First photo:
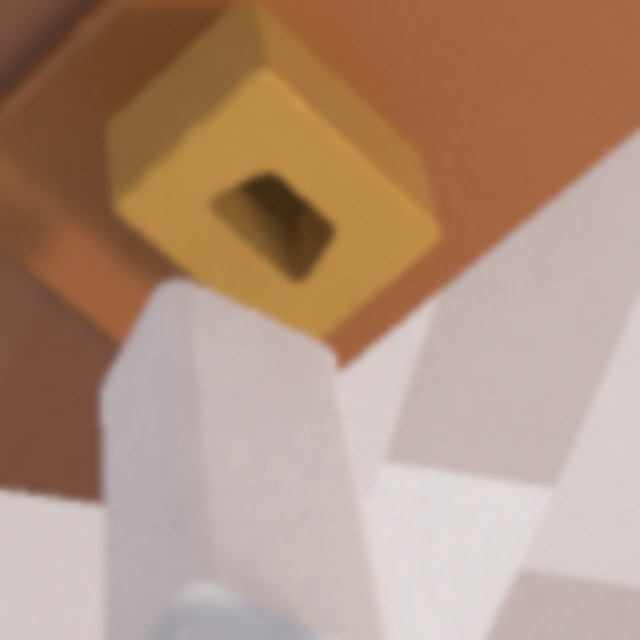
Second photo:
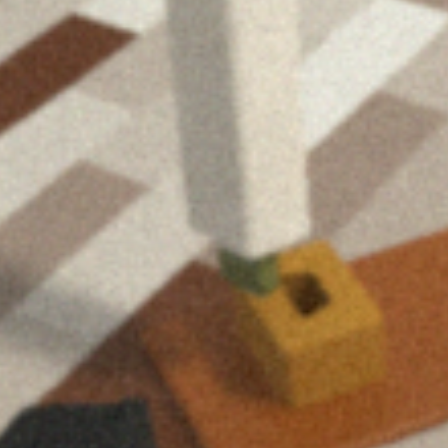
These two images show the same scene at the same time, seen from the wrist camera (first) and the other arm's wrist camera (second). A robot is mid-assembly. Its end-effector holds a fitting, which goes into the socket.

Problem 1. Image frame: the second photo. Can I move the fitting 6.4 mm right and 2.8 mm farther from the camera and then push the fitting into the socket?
Not yet. Tilt the fitting's rear end 2° left and 10° closer to the camera, pivoting on its tip. Roll it 18° clockwise, as seen from its rear end. Then make that move, and push it straight in.
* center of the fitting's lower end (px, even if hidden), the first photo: (213, 332)
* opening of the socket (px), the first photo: (278, 223)
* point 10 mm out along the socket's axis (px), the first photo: (293, 305)
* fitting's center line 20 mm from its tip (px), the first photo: (227, 464)
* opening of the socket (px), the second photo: (305, 291)
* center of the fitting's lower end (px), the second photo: (253, 283)
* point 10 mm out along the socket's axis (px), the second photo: (299, 230)
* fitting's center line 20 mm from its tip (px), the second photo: (241, 134)
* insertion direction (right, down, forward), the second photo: [0.00, 0.71, 0.71]
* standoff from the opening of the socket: 4.7 mm
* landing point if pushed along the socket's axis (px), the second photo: (256, 311)
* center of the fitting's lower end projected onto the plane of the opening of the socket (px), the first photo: (208, 293)
